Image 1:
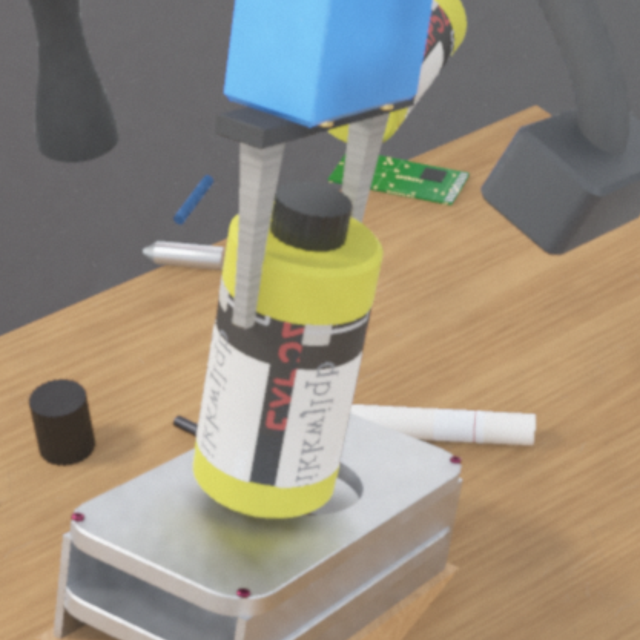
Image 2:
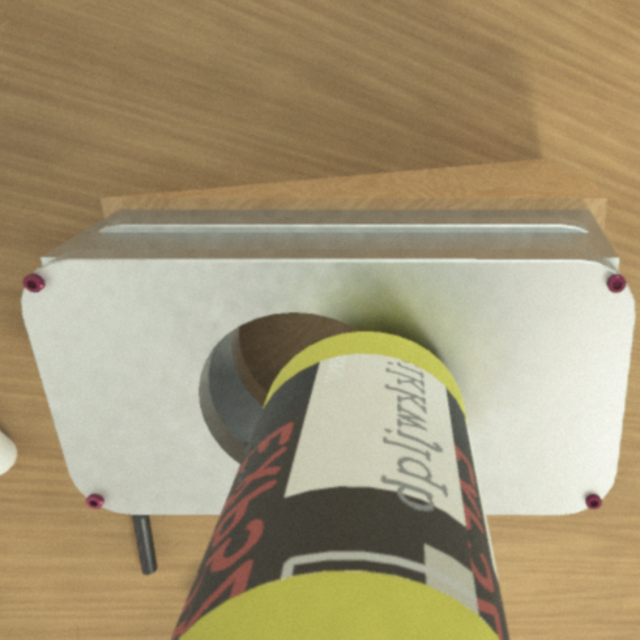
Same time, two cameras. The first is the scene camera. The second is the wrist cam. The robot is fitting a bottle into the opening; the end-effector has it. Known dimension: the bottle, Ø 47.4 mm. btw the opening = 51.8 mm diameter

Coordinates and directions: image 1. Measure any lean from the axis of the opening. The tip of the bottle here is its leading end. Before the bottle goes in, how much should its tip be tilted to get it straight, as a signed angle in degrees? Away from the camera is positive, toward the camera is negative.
-7°
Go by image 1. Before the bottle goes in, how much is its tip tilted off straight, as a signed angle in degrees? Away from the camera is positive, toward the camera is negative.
+7°
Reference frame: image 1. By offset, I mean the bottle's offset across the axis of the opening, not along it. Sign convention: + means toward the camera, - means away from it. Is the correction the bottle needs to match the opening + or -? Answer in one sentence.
The correction is -.
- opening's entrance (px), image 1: [288, 478]
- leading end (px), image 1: [263, 479]
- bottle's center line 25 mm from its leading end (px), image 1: [274, 416]
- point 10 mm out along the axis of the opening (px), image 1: [292, 452]
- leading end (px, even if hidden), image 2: [366, 419]
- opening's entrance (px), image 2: [304, 405]
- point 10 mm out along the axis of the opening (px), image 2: [294, 430]
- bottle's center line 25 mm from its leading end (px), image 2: [360, 484]
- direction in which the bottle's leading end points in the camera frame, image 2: [-0.09, -0.30, 0.95]
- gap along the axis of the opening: 5 mm
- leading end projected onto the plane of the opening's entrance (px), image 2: [369, 406]
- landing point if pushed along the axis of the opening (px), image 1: [261, 493]
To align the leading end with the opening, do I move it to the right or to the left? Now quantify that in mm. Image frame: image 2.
15 mm left
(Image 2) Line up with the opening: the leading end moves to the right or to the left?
left
